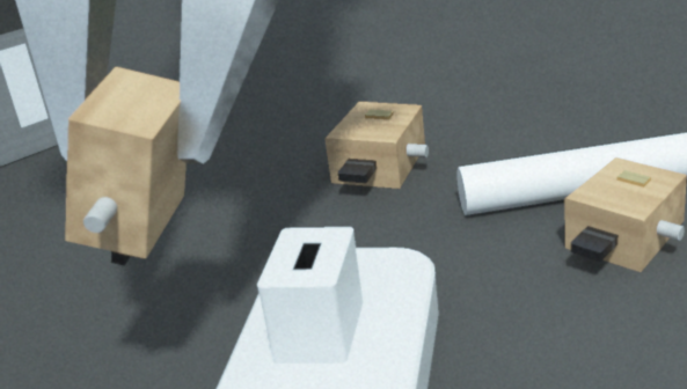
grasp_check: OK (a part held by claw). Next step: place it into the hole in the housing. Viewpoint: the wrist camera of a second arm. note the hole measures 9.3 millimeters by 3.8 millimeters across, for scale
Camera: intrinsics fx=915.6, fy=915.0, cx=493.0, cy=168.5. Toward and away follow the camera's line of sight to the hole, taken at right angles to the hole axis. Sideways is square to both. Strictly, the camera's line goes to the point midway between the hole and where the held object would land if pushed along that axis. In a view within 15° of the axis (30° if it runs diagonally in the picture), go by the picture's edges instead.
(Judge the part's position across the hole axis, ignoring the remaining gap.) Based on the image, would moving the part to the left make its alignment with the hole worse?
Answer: Yes

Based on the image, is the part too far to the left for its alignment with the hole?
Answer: Yes

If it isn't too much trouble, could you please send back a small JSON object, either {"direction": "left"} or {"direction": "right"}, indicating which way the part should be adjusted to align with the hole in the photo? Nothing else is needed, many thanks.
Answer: {"direction": "right"}

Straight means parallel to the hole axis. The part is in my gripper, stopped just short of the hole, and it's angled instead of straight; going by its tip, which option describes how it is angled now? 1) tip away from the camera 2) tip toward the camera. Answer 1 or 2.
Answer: 1

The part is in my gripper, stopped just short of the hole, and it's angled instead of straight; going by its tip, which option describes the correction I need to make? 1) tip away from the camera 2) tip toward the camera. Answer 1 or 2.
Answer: 2

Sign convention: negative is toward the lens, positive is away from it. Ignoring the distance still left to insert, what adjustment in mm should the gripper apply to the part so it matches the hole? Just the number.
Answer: -15.1

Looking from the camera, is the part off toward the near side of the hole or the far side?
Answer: Far side

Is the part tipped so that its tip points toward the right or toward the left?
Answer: Its tip points toward the left.
